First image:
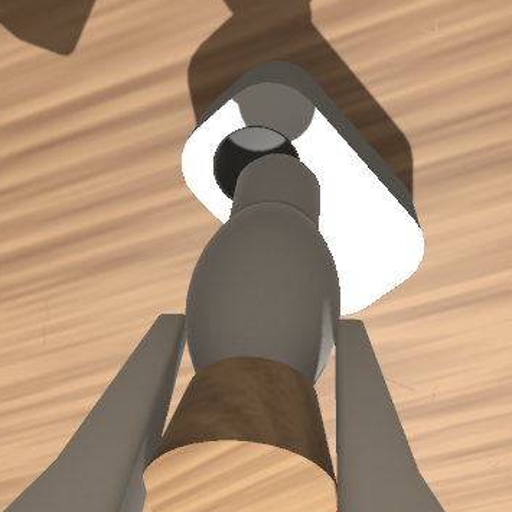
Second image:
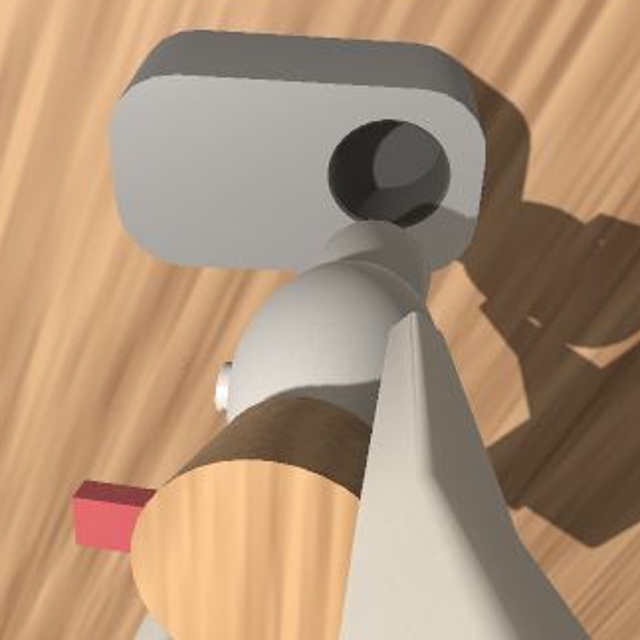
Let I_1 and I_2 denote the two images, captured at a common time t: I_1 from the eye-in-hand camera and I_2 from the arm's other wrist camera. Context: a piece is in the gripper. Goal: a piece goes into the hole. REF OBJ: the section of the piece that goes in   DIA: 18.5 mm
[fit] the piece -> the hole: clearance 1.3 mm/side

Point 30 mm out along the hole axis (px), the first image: [243, 221]
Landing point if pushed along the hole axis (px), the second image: [377, 212]
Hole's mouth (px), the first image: [257, 168]
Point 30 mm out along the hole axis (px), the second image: [392, 266]
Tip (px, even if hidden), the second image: [377, 264]
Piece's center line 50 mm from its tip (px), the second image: [318, 436]
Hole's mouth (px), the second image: [389, 176]
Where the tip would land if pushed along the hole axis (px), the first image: [284, 155]
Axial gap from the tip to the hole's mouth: 17.9 mm

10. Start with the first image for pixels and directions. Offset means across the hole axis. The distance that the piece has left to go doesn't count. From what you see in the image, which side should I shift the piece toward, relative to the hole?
The left

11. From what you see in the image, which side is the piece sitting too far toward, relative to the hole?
The right

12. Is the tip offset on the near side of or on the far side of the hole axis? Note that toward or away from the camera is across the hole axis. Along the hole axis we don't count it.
Near side

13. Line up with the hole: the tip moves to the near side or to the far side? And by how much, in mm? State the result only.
Far side, 5.1 mm

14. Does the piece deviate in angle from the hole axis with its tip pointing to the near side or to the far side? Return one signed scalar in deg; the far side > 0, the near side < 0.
-12

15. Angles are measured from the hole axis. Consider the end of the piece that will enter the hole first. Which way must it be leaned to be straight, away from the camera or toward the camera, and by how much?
Away from the camera, 12°
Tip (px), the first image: [279, 182]
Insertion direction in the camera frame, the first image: [0.02, -0.44, 0.90]
